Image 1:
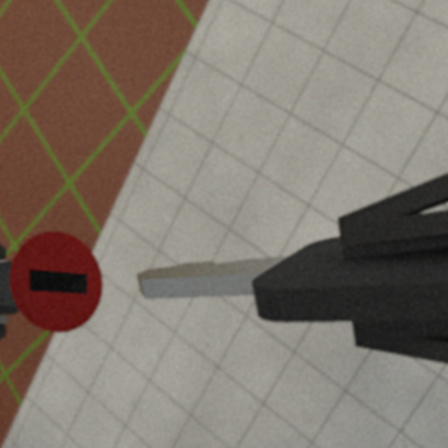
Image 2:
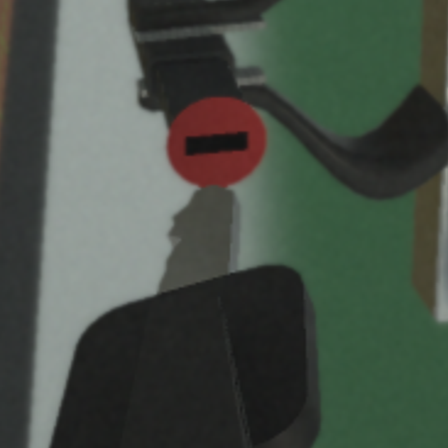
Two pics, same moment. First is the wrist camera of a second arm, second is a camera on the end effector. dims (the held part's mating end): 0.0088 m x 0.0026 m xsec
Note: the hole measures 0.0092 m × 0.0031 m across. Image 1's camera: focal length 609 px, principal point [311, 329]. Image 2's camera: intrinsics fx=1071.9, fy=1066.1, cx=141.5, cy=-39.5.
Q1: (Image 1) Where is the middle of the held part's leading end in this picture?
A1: [144, 281]

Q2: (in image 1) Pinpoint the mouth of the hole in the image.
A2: [59, 282]

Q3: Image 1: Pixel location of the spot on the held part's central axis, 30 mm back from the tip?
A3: [351, 270]

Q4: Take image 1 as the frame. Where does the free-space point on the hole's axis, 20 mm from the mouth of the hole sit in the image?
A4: [150, 275]

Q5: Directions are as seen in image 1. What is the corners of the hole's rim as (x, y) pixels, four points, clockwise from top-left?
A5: [29, 269], [86, 274], [86, 294], [29, 291]

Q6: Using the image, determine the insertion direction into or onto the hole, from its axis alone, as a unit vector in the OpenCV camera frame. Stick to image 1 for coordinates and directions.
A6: [-0.82, 0.00, 0.58]

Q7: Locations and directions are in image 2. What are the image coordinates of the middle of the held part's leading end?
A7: [207, 195]

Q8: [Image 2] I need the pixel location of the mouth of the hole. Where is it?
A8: [216, 143]

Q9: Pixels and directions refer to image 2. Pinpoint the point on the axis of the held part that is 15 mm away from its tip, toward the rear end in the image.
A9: [199, 264]

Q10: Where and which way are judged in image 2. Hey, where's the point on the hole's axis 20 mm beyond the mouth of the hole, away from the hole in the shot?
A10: [245, 218]

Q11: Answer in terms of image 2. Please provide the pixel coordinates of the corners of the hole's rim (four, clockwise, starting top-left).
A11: [184, 136], [248, 130], [248, 149], [185, 155]

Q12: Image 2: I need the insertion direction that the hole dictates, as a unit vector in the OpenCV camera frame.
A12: [-0.11, -0.31, 0.94]

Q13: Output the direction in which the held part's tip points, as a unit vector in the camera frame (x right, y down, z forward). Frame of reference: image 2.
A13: [0.12, -0.33, 0.94]

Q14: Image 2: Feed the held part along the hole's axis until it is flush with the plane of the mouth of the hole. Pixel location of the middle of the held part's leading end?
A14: [190, 144]

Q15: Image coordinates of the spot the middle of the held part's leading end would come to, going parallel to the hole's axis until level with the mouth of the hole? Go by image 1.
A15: [82, 285]

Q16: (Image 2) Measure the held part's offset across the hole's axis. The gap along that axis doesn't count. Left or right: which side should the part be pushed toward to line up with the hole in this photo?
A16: right

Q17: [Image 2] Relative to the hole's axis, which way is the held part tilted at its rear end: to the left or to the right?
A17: left

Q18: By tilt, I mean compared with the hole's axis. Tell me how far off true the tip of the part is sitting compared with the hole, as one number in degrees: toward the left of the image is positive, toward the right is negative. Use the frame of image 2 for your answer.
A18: -13°

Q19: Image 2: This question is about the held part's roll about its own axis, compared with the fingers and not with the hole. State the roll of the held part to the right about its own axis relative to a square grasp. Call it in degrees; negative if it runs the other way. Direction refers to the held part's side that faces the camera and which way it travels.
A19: -8

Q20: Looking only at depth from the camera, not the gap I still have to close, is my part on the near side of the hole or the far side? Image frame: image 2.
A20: It's on the near side.

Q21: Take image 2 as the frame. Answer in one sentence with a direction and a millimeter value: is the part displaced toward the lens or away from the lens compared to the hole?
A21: It is displaced 1.2 mm toward the lens.

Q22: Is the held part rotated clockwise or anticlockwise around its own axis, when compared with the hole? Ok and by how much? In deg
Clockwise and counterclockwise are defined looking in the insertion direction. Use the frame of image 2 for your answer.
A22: anticlockwise, 20°

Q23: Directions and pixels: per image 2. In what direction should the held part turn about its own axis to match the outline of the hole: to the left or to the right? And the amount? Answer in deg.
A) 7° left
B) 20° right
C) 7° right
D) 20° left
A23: B
